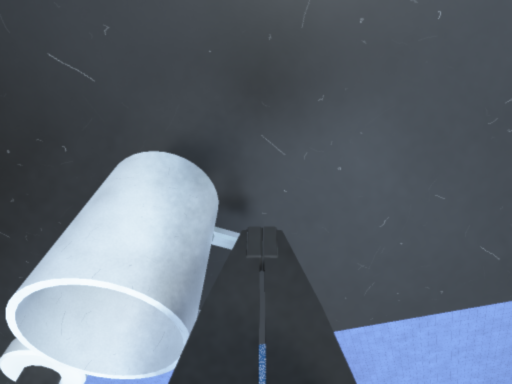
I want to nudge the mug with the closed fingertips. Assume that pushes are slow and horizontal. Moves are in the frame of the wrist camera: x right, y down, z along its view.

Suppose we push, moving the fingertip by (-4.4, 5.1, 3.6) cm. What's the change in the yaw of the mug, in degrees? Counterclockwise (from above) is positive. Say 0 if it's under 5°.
-39

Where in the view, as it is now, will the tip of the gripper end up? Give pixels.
(181, 315)

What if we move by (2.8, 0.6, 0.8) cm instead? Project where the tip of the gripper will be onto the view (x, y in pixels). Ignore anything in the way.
(321, 243)

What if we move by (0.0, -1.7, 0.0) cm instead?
(262, 195)

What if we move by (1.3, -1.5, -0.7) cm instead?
(294, 200)

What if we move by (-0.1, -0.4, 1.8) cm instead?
(258, 220)
